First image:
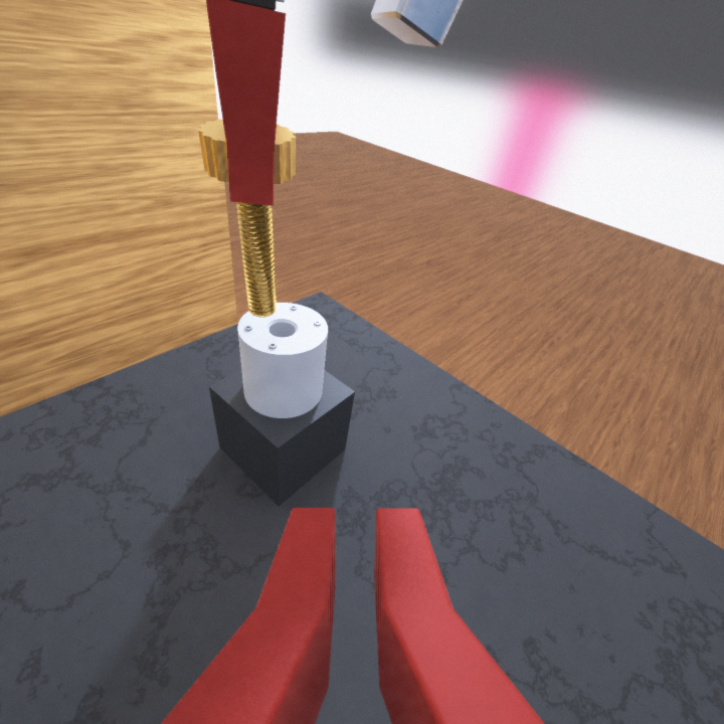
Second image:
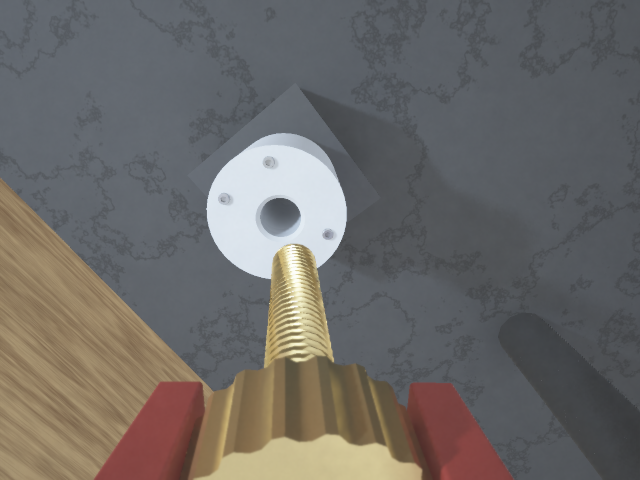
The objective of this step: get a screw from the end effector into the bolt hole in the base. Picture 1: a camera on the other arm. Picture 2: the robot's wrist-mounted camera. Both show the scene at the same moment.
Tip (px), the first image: (262, 309)
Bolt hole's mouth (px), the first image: (282, 327)
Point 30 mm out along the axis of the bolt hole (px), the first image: (282, 294)
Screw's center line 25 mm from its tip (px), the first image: (260, 279)
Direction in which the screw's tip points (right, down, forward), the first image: [-0.11, 0.71, 0.69]
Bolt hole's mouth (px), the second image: (280, 218)
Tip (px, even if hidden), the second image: (294, 262)
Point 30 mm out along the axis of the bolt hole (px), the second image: (275, 239)
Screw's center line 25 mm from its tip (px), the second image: (295, 289)
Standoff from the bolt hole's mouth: 21.5 mm
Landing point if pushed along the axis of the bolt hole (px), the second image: (295, 245)
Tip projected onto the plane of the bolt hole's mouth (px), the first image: (263, 333)
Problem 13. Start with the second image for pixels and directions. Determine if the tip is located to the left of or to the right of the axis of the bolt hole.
Right
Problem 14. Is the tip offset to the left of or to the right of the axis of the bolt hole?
Right
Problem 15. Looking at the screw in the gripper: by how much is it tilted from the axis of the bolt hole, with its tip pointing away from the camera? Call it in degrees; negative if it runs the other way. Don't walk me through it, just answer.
-1
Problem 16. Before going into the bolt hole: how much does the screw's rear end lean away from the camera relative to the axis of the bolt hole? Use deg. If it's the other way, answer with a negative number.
1
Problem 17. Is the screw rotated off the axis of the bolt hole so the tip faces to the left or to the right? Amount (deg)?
4° left
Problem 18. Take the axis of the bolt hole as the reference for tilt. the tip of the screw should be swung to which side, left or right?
right
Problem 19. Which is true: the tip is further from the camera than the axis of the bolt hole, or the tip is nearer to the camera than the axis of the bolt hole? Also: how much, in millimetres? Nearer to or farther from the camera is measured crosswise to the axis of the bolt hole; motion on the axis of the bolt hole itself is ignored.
12.5 mm further
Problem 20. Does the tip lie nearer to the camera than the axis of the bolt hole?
No
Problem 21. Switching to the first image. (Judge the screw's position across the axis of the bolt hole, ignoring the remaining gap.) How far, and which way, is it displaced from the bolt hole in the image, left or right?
13.9 mm left
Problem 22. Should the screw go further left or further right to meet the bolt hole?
right
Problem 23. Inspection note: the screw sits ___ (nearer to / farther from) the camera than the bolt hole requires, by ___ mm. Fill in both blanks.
Nearer to, 7.5 mm
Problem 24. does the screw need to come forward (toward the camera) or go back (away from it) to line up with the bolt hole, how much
back, 7.5 mm
